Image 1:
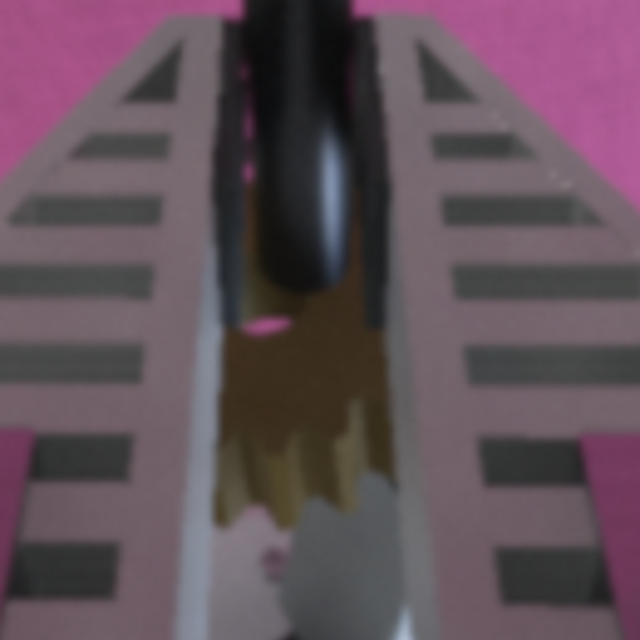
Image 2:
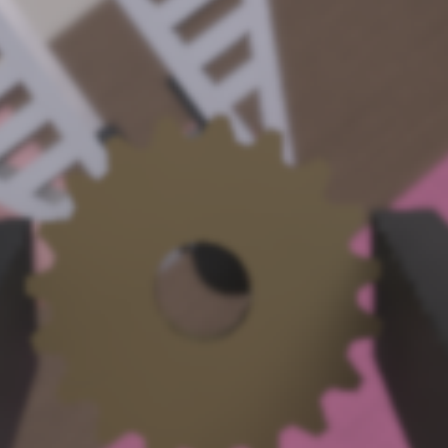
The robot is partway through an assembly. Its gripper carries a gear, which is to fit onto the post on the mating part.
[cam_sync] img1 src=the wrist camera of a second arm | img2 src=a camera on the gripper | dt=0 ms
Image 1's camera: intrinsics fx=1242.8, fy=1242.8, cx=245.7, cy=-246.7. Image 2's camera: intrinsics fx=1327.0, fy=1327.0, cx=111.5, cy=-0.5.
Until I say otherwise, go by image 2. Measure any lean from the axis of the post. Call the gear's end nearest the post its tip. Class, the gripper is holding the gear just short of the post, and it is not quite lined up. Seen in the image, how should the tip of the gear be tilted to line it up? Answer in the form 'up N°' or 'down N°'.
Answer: up 8°

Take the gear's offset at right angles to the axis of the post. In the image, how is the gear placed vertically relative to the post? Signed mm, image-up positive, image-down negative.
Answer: -2.3 mm

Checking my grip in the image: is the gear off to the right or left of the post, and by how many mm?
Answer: Left, 3.2 mm
